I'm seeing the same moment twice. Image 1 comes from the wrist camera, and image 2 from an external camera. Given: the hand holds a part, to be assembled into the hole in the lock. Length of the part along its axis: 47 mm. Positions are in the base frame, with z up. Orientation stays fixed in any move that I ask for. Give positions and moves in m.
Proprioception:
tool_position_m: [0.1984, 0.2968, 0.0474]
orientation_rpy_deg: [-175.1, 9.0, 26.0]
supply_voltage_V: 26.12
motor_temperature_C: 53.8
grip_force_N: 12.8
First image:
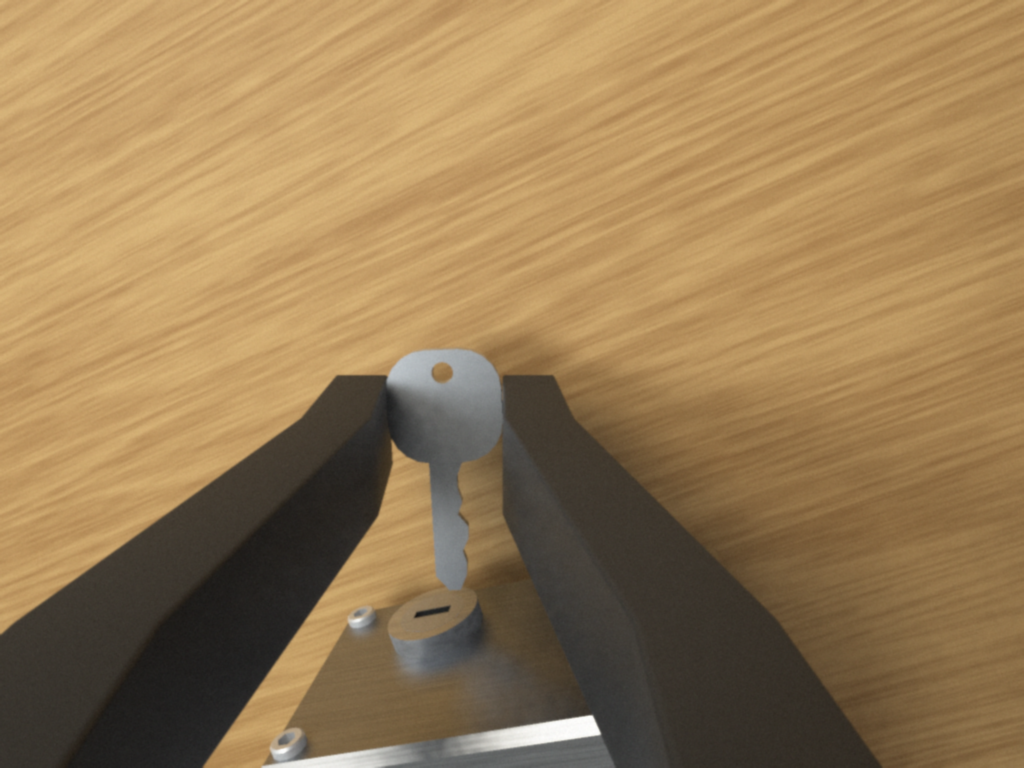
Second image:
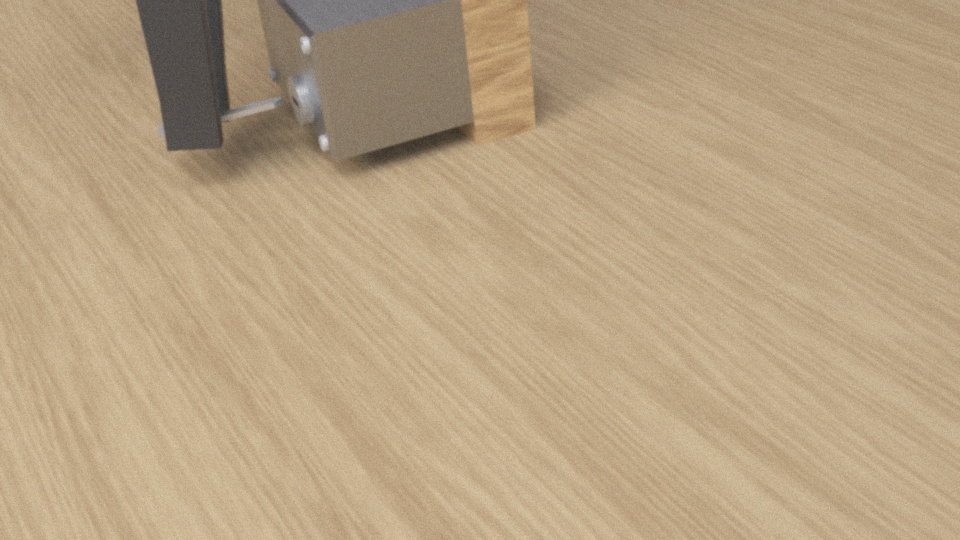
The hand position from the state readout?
[0.1984, 0.2968, 0.0474]
